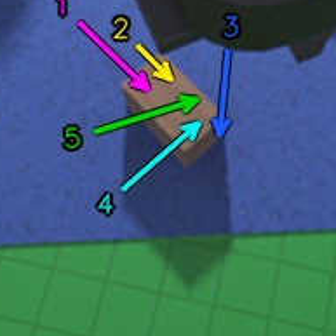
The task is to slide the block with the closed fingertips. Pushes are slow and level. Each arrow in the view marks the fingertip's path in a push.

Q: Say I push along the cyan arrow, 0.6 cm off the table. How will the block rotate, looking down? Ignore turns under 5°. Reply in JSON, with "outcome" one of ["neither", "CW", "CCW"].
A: {"outcome": "CCW"}
